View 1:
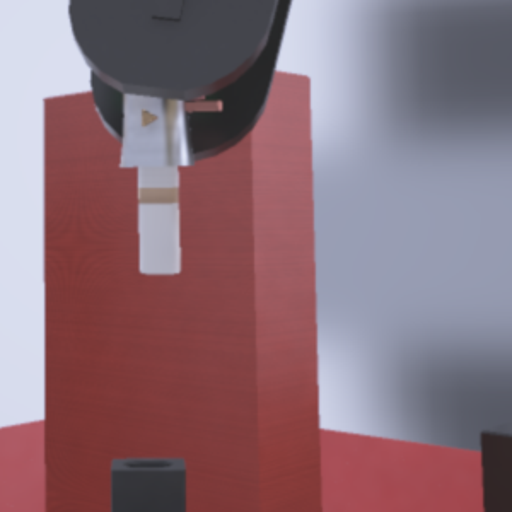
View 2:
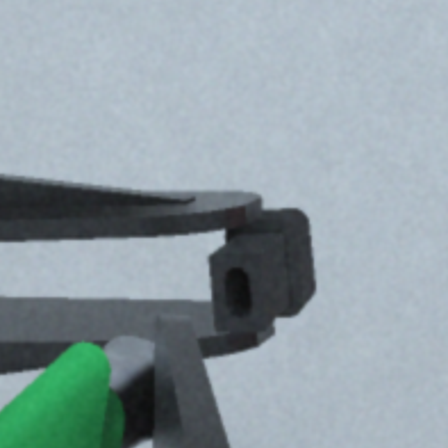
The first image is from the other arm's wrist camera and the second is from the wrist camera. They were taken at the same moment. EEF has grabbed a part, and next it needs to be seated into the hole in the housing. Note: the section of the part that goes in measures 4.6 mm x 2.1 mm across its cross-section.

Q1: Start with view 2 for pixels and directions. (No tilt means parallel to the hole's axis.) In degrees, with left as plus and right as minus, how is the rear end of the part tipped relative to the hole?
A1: +4°
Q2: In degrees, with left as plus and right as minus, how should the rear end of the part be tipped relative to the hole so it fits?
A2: -4°
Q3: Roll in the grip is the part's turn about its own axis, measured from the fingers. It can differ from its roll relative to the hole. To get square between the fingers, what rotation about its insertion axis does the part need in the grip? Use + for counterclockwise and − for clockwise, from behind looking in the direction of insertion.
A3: 9°
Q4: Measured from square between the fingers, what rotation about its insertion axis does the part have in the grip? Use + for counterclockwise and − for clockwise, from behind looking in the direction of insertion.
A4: -9°
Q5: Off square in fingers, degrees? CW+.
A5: +9°
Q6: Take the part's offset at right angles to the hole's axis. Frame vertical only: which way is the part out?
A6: Toward the bottom
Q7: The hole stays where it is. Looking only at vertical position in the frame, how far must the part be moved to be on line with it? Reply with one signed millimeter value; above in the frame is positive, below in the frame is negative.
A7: +1.5 mm
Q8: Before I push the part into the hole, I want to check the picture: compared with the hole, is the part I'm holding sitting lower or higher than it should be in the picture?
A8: lower
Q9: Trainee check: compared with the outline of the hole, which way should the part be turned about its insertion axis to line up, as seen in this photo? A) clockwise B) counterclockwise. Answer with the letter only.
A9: B
